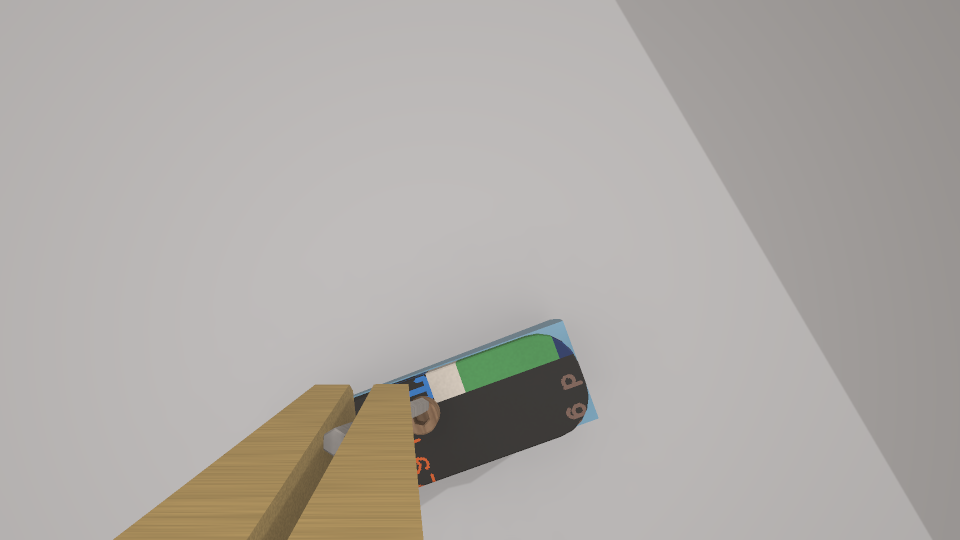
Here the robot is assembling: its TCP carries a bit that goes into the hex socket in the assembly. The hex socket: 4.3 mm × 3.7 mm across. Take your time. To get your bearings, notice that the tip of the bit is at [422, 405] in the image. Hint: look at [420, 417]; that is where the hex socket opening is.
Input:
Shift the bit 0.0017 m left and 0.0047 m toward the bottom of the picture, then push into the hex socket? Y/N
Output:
No. Tilt the bit's back end 2.7° right and 7.0° toward the bottom of the picture, pivoting on its leading end. Twist it 19.3° counterclockwise, as seen from its back end. Then make that move, and slide it straight in.
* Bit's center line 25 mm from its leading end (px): [397, 415]
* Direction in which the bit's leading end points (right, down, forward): [0.08, 0.15, 0.98]
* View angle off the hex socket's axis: 15.4°
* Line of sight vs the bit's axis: 12.1°
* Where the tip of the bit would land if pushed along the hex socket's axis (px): [427, 399]
